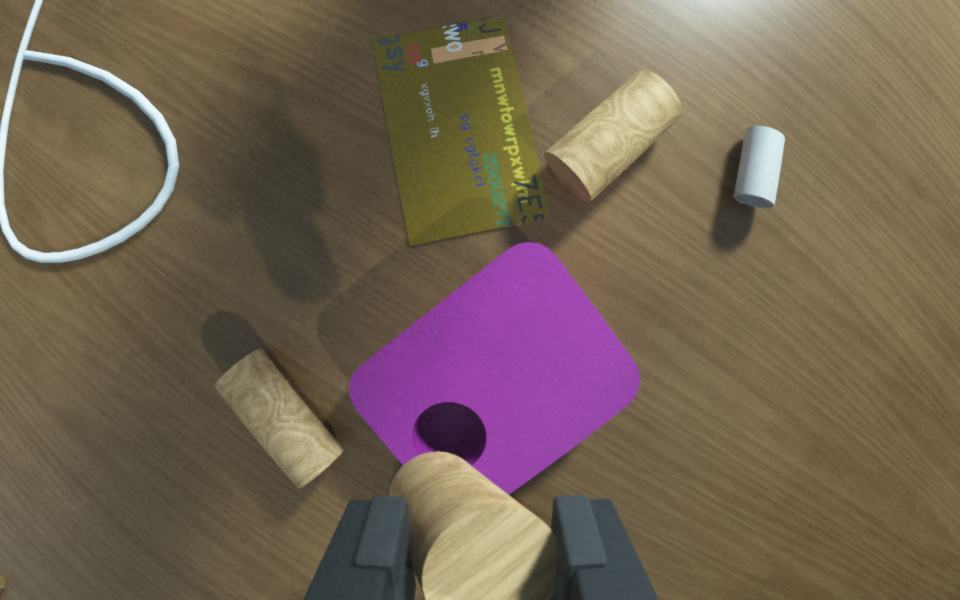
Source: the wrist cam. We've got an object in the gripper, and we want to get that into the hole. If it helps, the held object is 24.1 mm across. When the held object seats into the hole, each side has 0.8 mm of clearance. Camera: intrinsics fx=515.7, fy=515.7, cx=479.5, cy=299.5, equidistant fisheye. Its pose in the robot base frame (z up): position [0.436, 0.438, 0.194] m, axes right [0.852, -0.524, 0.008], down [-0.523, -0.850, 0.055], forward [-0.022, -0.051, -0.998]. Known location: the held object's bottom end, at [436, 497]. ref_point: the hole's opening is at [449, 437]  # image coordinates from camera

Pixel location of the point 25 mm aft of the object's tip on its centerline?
[459, 527]

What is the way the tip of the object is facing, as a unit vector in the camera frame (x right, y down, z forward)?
[-0.27, 0.10, 0.96]

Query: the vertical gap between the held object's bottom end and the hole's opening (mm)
48.2 mm

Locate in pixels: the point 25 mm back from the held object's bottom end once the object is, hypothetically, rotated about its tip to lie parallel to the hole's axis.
[427, 545]

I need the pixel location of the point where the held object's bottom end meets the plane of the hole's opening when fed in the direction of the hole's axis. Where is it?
[446, 438]

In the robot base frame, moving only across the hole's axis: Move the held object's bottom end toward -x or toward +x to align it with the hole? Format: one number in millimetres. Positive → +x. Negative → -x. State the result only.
0.9

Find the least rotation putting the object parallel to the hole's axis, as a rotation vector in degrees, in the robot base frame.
[0, -18, 0]

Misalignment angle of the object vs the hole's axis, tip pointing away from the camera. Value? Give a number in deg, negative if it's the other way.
12

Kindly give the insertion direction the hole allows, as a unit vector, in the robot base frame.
[0.00, 0.00, -1.00]

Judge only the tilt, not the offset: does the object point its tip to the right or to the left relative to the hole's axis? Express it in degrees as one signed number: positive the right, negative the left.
-13

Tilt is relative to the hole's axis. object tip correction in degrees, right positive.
13

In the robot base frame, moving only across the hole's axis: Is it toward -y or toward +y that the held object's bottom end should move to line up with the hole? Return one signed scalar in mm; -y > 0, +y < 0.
0.3

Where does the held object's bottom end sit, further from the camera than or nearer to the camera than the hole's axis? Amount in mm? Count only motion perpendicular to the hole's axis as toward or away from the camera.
further, 0.3 mm
